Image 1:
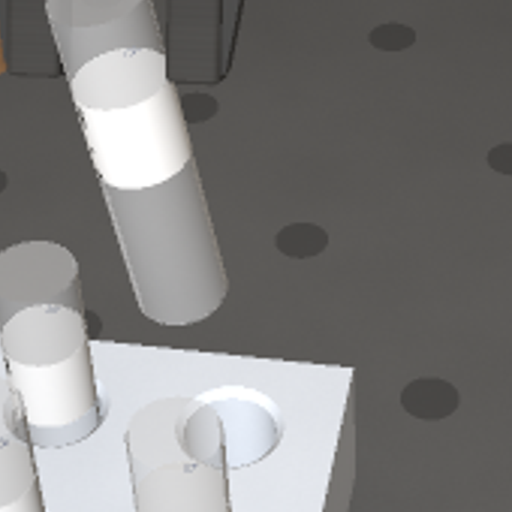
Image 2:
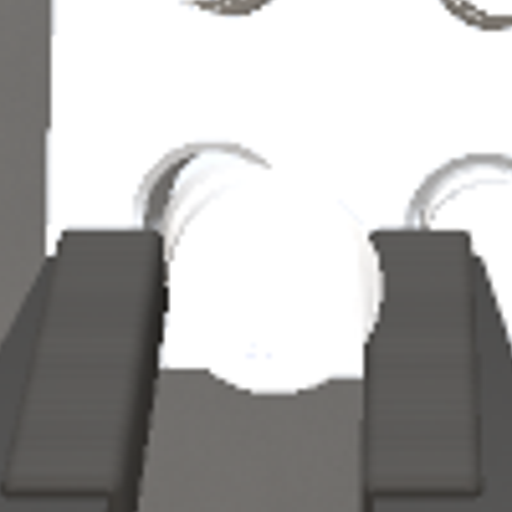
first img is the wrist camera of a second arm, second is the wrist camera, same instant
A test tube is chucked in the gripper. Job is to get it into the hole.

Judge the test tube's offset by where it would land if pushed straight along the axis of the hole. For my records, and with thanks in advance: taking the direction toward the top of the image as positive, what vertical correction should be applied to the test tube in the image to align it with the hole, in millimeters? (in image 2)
-1 mm
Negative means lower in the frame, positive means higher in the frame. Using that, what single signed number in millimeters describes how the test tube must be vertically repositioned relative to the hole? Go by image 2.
-1 mm
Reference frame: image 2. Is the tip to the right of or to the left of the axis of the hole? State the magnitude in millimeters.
Right, 5 mm
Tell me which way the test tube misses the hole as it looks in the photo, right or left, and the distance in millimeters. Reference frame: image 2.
Right, 5 millimeters
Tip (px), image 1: (183, 296)
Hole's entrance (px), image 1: (229, 426)
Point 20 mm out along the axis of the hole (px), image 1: (221, 332)
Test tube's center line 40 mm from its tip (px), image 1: (117, 69)
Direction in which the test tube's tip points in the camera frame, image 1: [0.20, 0.73, 0.66]
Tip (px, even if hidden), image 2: (235, 235)
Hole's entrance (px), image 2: (212, 222)
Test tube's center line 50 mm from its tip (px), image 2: (274, 285)
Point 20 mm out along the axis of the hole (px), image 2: (190, 238)
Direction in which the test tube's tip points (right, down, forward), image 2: [-0.13, -0.10, 0.99]
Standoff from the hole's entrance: 27 mm
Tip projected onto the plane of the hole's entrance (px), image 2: (259, 214)
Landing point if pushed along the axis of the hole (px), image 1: (197, 428)
